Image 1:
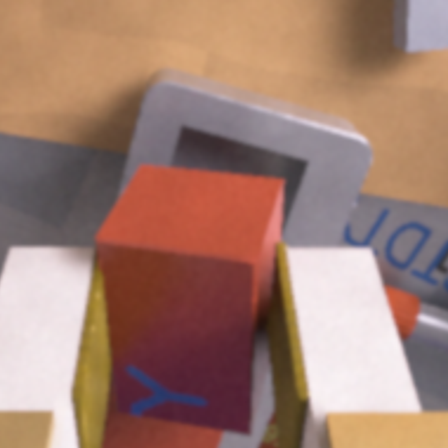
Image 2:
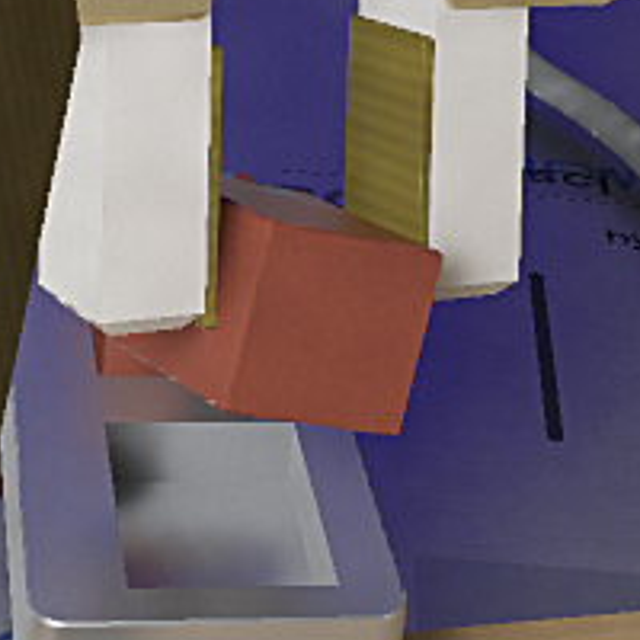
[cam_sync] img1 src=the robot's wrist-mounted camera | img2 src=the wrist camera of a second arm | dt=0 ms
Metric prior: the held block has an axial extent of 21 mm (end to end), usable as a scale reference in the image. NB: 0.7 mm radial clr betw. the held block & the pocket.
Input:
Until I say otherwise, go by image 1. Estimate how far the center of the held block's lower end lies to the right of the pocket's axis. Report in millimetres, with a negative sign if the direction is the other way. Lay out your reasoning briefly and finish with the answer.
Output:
Leading end at x=212, y=261, pocket at x=216, y=234
Gap along the axis ≈ 15.8 mm
Pushed straight in, it lands at x=208, y=228
Its miss has a component of 7.5 px left
Scale that way ≈ 5.39 px/mm
Offset = 7.5 / 5.39 = 1.4 mm
Answer: -1.4
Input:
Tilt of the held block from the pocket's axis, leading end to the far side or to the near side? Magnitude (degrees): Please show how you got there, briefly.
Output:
Leading end at x=212, y=261
20 mm back along its center line: x=181, y=339
If it were straight, that would be at x=219, y=315
The difference has a component of 22.7 px to the far side
At about 6.09 px/mm, that's 22.7 / 6.09 = 3.7 mm
Its back end leans asin(3.7 / 20) = 11° that way, so its leading end points to the near side
Answer: Near side, 11°
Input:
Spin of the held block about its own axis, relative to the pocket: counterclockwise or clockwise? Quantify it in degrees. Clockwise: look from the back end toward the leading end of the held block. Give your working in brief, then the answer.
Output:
Across its leading end, its midline runs from x=150, y=253 to x=275, y=270
Matched to the pocket, that would run from x=152, y=239 to x=272, y=283
So it's rolled about 16° counterclockwise
Answer: Counterclockwise, 16°
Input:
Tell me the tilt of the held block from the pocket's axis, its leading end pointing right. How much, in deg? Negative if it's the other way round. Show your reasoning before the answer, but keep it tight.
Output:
Leading end at x=212, y=261
20 mm back along its center line: x=181, y=339
If it were straight, that would be at x=219, y=315
The difference has a component of 41.5 px left
At about 6.88 px/mm, that's 41.5 / 6.88 = 6.0 mm
Its back end leans asin(6.0 / 20) = 17° that way, so its leading end points right
Answer: 17
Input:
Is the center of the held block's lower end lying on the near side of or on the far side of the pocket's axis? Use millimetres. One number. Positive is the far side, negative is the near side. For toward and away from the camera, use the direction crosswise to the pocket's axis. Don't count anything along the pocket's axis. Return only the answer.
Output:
-1.5
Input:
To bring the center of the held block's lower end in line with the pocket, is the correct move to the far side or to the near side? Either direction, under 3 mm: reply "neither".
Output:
neither
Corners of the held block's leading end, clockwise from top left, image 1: x=144, y=165, x=281, y=180, x=271, y=345, x=155, y=327
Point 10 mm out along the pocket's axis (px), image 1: x=219, y=255
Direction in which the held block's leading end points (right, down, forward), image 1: [0.25, -0.62, 0.74]
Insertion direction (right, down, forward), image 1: [-0.02, -0.44, 0.90]
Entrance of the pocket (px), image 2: x=216, y=500
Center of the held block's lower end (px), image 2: x=245, y=385
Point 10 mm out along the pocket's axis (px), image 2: x=223, y=425
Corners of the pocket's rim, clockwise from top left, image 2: x=104, y=422, x=293, y=422, x=338, y=584, x=127, y=588
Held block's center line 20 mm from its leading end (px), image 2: x=288, y=218
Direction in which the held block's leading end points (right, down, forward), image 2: [-0.25, 0.97, -0.03]
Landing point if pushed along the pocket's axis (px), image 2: x=232, y=503
